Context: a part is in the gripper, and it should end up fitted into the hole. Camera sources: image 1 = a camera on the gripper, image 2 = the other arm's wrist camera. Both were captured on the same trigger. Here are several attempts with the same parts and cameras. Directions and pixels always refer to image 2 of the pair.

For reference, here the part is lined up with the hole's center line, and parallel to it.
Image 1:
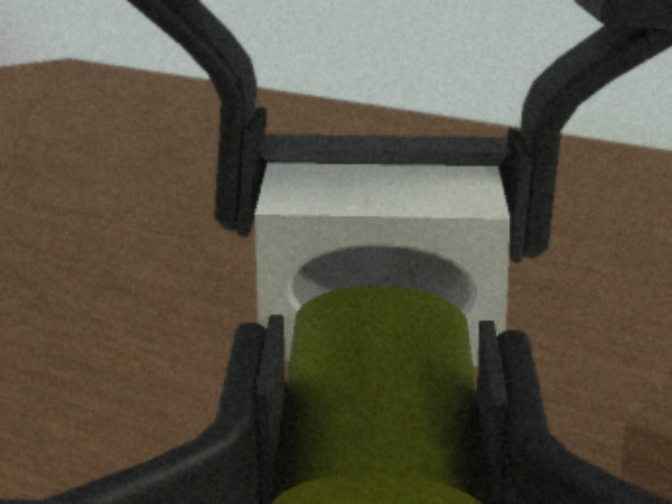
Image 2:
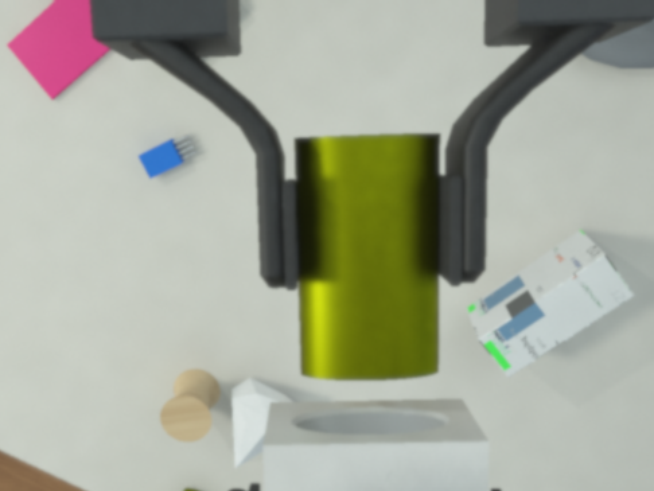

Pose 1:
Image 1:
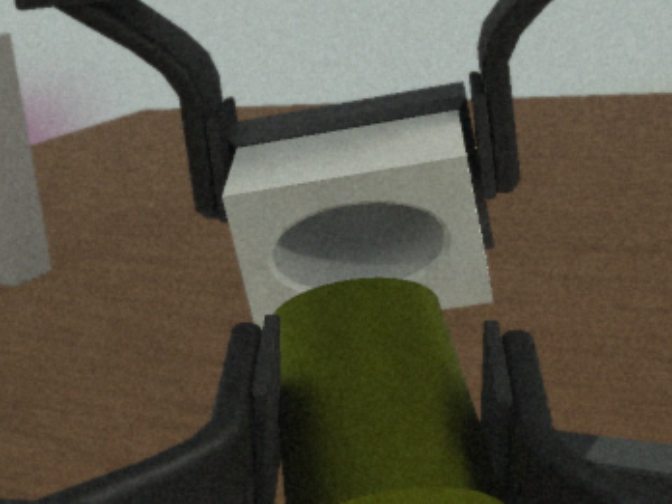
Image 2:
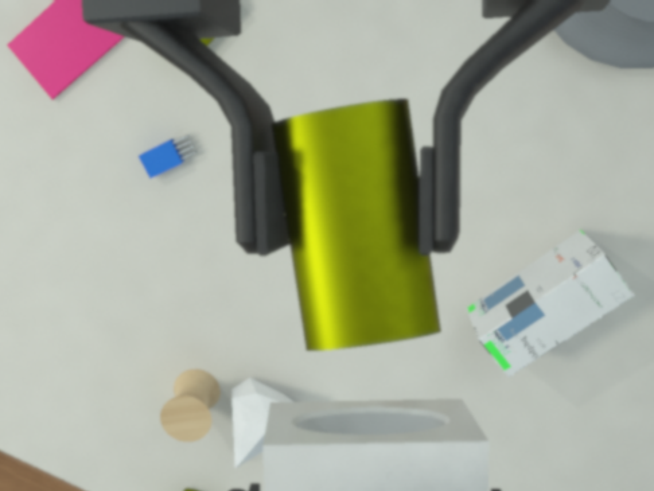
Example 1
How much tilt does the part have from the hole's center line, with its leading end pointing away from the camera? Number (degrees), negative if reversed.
-5
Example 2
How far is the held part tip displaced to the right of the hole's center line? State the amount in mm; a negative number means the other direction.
0.5
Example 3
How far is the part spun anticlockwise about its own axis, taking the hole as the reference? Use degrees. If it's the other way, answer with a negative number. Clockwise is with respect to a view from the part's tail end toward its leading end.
-5
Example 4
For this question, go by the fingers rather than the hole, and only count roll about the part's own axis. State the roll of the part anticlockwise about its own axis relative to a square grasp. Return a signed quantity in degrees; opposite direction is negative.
6
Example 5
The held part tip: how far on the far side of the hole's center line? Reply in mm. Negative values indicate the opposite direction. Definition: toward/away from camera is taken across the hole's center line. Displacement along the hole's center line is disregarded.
2.6
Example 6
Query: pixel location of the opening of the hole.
[370, 420]

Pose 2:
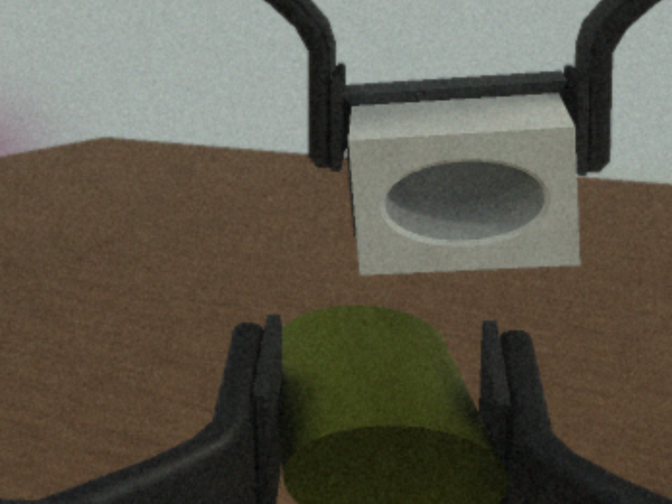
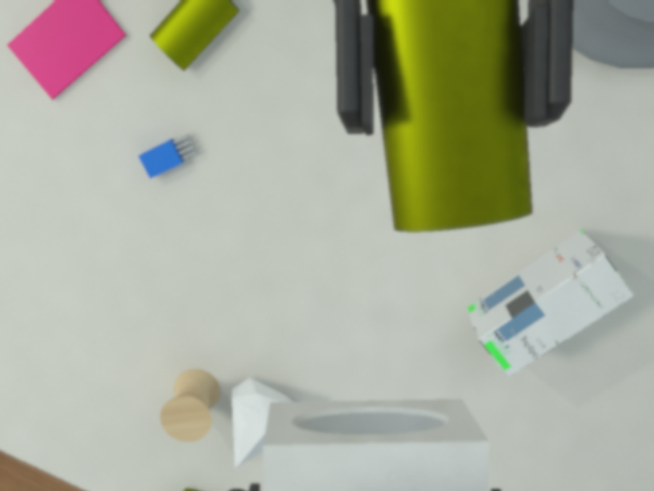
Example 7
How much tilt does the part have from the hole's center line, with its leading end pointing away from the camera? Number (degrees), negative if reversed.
9
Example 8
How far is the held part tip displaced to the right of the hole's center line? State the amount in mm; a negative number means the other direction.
13.5
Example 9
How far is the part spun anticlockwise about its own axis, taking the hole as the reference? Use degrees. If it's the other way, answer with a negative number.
-8
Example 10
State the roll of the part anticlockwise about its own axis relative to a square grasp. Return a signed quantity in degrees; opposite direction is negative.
-3
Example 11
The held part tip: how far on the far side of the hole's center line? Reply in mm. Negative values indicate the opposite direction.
7.4
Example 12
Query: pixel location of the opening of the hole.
[370, 420]

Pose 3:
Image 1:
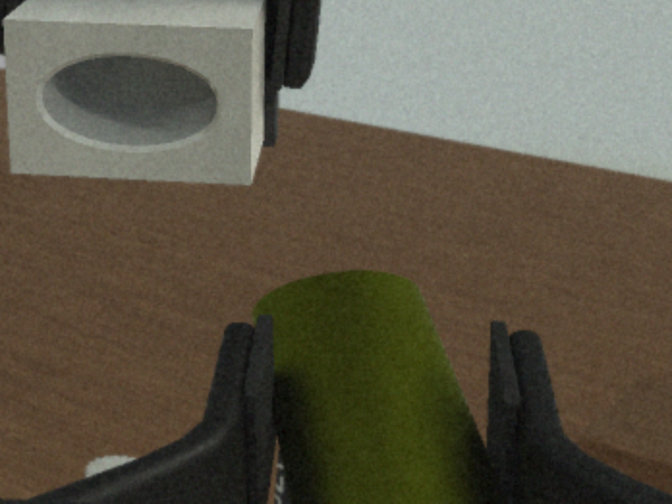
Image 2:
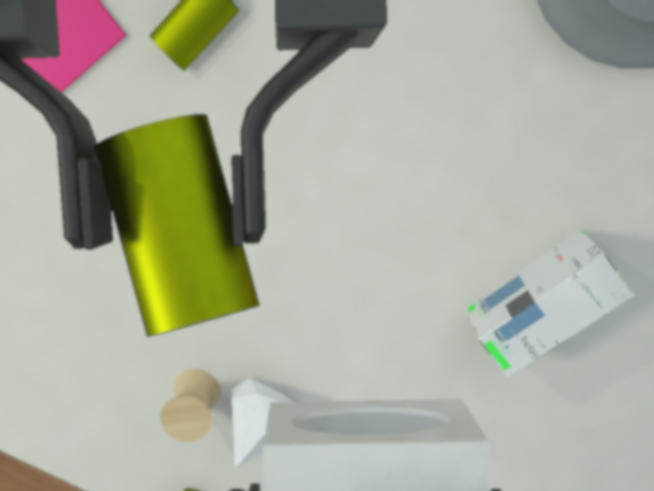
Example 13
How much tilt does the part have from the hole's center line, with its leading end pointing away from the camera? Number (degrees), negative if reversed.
-12
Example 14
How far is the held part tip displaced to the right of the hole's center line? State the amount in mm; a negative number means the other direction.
-26.0
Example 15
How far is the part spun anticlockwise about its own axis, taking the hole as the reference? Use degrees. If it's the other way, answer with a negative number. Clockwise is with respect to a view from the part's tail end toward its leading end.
2
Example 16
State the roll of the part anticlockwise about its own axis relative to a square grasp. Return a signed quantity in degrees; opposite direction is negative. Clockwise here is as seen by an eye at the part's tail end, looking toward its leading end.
-1
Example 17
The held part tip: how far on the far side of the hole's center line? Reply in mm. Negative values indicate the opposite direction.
21.0
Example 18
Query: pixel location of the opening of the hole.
[370, 420]

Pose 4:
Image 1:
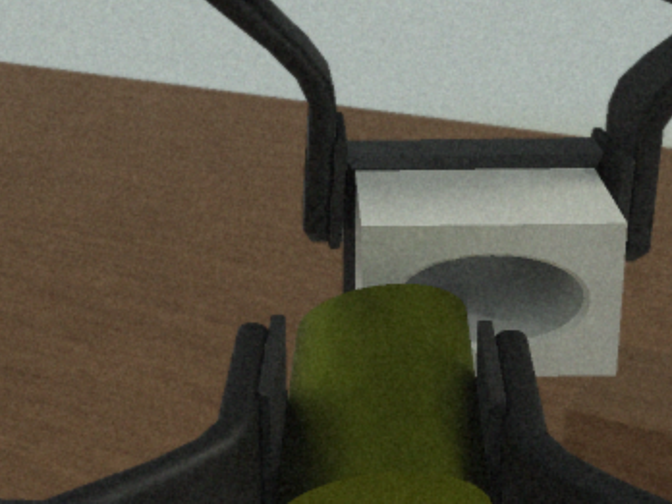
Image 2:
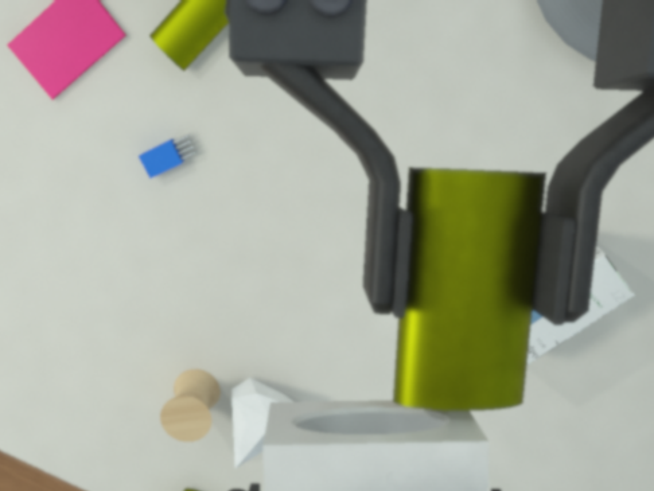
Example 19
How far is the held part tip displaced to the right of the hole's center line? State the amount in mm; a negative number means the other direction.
13.0
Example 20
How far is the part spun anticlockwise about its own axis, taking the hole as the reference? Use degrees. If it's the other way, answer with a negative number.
12
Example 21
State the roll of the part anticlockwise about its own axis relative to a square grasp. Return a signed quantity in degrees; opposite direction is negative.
12
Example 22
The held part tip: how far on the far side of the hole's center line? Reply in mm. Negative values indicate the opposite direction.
2.9
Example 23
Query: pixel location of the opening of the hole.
[370, 420]

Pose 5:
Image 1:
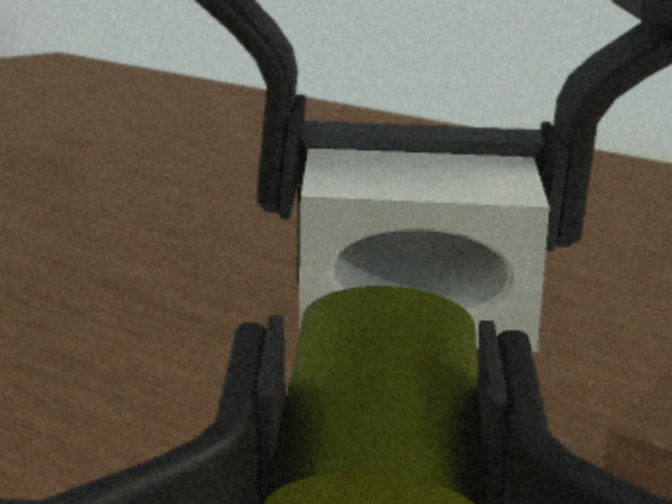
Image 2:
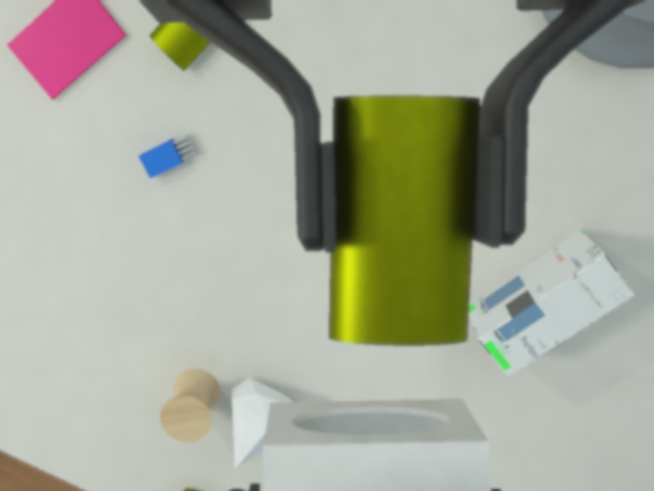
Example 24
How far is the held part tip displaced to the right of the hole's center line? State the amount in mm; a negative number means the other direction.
4.2
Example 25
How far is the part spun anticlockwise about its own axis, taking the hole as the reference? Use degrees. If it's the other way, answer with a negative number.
2
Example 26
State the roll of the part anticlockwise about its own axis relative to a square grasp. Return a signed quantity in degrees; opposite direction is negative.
0
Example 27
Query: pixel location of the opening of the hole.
[370, 420]
